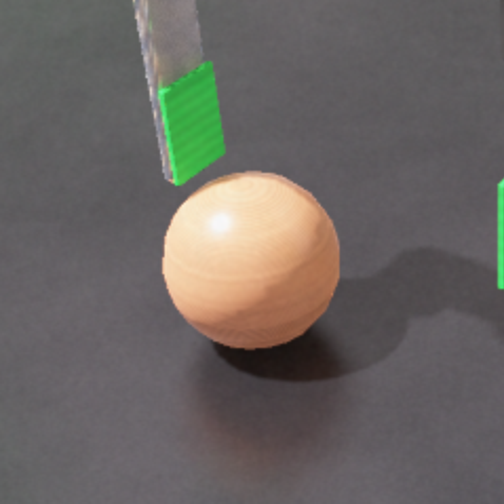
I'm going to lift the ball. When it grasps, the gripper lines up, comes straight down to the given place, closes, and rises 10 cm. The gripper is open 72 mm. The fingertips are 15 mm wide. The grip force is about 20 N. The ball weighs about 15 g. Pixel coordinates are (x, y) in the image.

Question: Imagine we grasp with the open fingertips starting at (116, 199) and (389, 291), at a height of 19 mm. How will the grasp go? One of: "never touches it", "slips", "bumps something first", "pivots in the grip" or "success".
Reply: success
